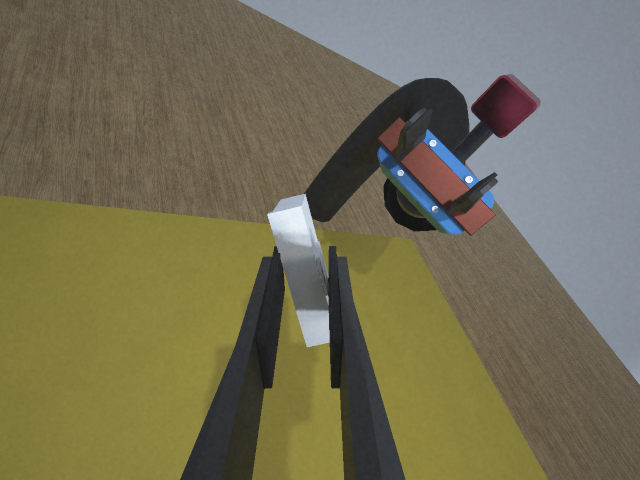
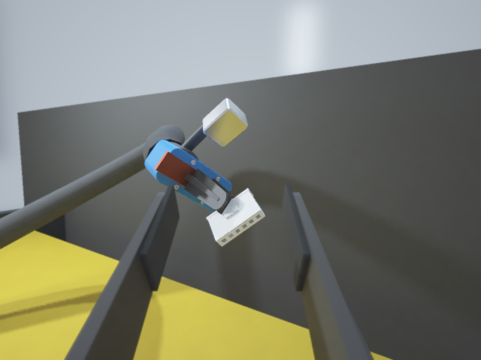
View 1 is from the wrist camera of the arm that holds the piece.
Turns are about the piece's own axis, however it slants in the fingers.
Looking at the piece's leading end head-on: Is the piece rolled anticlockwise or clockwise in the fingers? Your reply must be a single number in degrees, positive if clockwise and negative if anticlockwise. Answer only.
14
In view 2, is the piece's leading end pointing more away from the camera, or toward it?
toward
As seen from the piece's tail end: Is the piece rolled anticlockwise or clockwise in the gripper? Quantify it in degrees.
anticlockwise, 14°
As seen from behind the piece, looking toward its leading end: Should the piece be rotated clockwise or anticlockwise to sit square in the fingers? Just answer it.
clockwise
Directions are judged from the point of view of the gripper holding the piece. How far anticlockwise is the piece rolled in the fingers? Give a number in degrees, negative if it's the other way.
14
